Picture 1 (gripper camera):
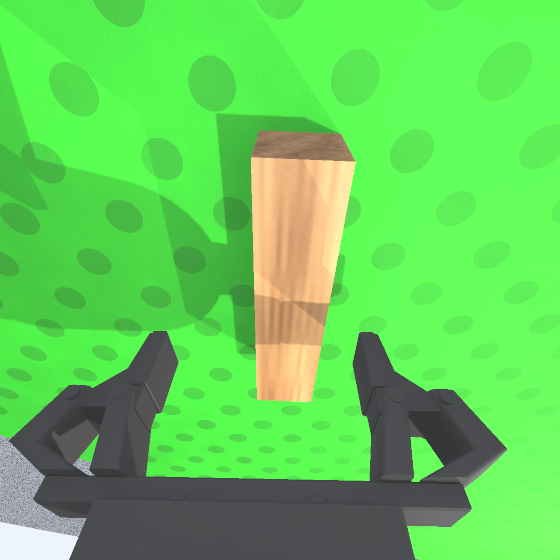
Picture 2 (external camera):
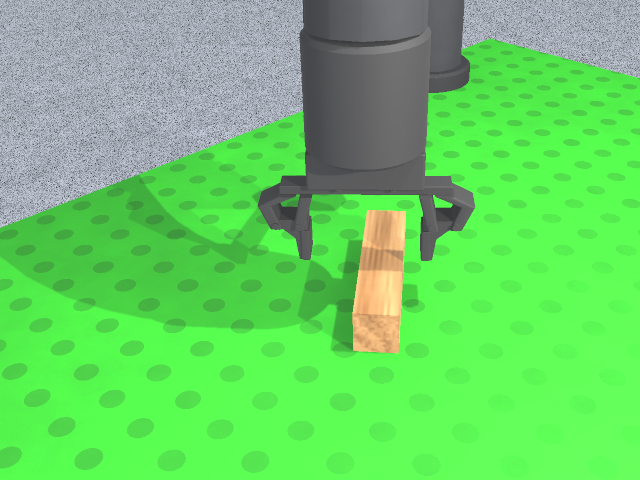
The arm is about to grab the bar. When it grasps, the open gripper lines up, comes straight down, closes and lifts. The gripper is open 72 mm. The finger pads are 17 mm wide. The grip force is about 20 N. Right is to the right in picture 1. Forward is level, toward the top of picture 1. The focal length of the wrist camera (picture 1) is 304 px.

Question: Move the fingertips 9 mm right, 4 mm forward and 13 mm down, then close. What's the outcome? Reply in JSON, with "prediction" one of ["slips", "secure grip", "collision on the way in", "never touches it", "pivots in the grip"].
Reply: {"prediction": "secure grip"}
